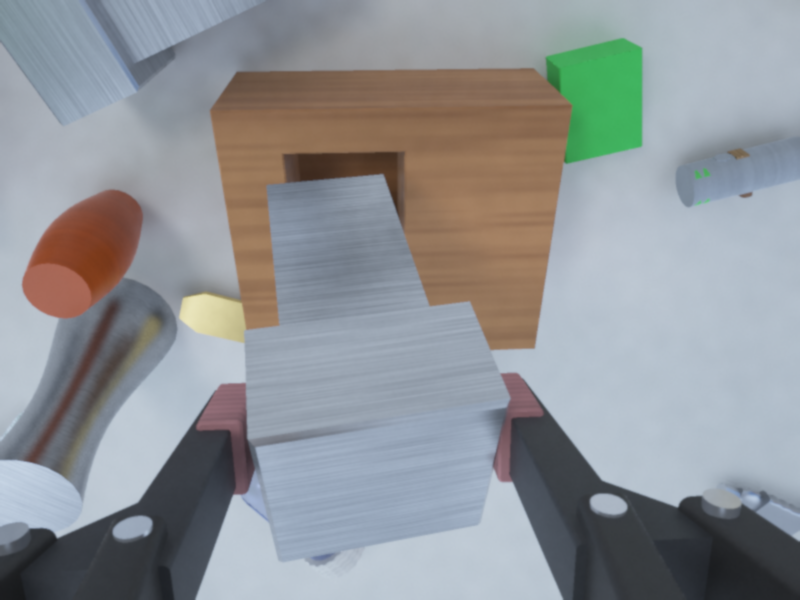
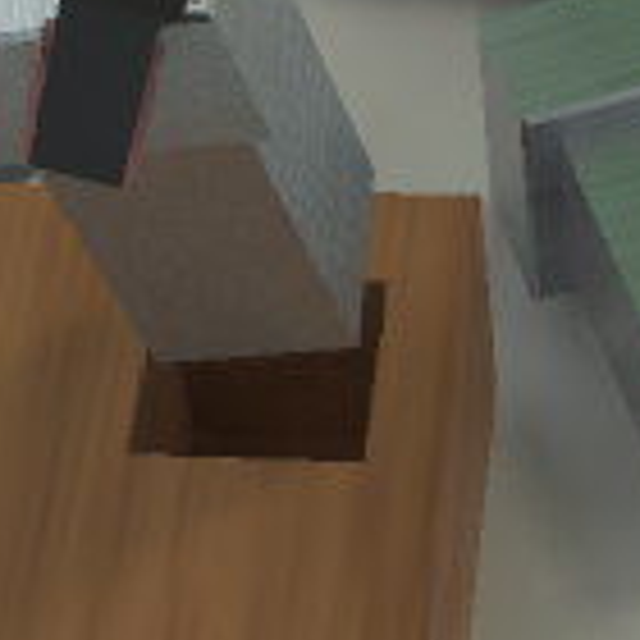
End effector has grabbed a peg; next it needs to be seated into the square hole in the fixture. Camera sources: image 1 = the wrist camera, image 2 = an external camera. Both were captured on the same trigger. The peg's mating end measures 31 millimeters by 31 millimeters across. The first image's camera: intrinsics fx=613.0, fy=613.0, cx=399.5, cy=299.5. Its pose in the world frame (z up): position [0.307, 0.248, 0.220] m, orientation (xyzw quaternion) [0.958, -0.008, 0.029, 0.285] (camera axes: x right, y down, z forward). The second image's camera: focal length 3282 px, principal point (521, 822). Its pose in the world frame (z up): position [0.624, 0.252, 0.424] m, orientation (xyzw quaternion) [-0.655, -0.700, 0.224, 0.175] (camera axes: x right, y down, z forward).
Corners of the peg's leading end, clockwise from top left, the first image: (271, 185), (378, 176), (377, 257), (282, 268)
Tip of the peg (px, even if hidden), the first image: (328, 224)
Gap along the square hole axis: 15.6 mm

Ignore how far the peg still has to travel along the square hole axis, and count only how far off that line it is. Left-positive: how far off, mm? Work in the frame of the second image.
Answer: -3.7 mm

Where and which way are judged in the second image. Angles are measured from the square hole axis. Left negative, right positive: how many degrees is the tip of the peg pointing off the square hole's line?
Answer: 12°

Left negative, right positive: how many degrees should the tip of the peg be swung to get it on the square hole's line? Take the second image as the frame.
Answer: -12°
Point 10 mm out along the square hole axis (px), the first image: (346, 223)
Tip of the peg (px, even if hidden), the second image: (268, 270)
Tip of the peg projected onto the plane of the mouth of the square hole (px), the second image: (280, 341)
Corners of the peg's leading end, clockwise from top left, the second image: (187, 199), (368, 182), (353, 345), (167, 360)
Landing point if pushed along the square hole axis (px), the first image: (330, 201)
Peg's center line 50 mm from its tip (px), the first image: (355, 354)

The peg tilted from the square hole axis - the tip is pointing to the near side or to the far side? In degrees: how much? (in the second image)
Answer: Far side, 6°

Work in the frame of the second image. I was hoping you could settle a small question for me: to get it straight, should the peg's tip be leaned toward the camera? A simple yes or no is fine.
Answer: Yes
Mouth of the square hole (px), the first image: (347, 209)
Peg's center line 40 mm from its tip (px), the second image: (180, 108)
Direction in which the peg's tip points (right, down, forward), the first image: [-0.21, -0.67, 0.71]
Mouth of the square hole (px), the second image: (259, 365)

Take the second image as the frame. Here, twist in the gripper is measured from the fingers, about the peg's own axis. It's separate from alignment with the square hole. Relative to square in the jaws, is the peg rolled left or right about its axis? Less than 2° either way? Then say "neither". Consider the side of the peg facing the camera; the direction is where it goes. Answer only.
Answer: neither

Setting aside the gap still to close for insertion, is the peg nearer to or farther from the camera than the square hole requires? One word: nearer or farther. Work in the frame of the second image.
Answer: farther

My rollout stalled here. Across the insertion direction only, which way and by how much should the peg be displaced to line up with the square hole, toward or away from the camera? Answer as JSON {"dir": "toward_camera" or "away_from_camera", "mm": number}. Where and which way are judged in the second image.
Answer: {"dir": "toward_camera", "mm": 4.2}

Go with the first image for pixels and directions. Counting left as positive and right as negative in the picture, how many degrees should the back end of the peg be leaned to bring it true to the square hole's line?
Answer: 9°

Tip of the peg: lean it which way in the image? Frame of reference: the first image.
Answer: Right
